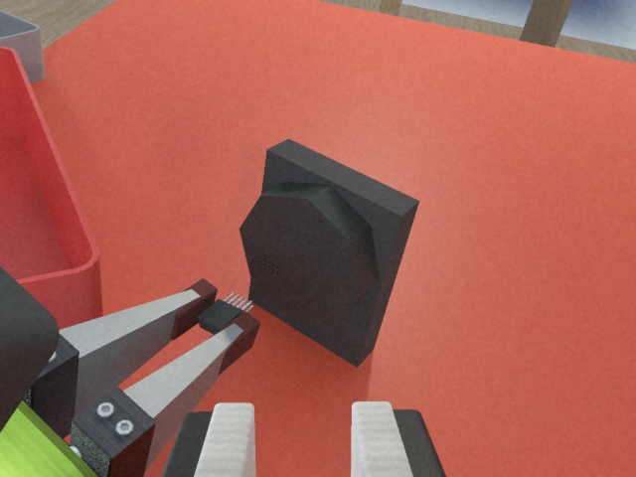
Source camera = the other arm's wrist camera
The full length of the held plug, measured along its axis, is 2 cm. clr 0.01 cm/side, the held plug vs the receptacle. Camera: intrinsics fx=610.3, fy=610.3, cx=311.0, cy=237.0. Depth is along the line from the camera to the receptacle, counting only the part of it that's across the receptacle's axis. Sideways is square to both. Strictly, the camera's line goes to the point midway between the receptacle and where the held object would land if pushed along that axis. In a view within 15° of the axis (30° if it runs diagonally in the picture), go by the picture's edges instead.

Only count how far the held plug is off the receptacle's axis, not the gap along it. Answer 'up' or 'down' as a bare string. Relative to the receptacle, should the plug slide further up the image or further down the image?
up
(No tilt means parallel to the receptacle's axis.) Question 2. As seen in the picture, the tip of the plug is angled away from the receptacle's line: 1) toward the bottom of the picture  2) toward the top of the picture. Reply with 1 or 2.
2
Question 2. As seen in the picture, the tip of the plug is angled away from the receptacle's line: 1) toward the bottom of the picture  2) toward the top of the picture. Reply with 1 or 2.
2
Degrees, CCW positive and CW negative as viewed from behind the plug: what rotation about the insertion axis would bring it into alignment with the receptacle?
-12°
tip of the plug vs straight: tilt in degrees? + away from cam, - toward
-7°
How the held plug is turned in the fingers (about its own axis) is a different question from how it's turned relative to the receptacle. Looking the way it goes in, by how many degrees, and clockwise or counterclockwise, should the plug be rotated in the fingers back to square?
It should be rotated 20° clockwise back to square.
